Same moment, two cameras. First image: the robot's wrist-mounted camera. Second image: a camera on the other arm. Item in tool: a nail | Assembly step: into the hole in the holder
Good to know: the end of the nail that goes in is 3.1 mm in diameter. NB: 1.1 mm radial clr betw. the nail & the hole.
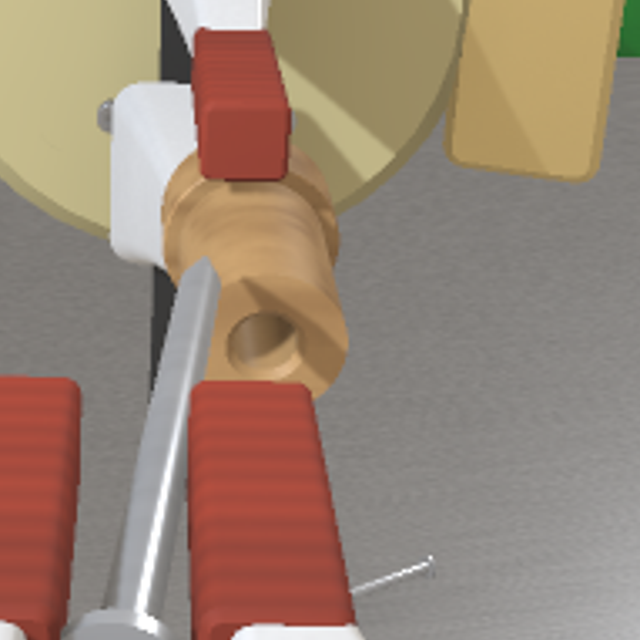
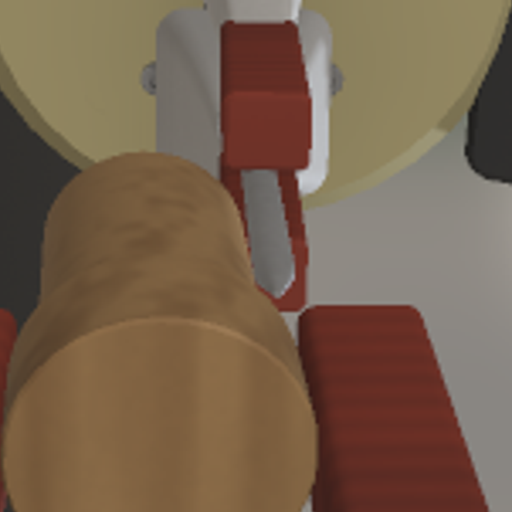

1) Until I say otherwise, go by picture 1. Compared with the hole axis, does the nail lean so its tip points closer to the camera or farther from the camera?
farther
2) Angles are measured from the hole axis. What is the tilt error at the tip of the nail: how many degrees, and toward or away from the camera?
5.0° away from the camera
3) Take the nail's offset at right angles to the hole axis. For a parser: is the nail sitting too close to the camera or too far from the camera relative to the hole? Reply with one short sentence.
It is too close to the camera.
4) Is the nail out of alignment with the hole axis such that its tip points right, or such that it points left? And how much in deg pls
right, 7.0°
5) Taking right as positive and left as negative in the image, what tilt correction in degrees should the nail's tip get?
-7.0°
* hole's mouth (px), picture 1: (266, 346)
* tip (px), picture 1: (205, 258)
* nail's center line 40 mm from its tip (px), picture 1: (137, 583)
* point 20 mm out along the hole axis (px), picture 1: (289, 503)
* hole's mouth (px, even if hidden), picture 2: (143, 243)
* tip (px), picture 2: (277, 294)
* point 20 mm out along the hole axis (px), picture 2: (134, 129)
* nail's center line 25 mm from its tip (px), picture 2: (261, 189)
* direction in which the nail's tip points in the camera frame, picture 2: [-0.02, 0.20, -0.98]
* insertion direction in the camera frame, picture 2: [0.05, 0.32, -0.94]
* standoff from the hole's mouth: 0.24 cm
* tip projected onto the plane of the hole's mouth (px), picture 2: (282, 312)
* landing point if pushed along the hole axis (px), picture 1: (204, 243)
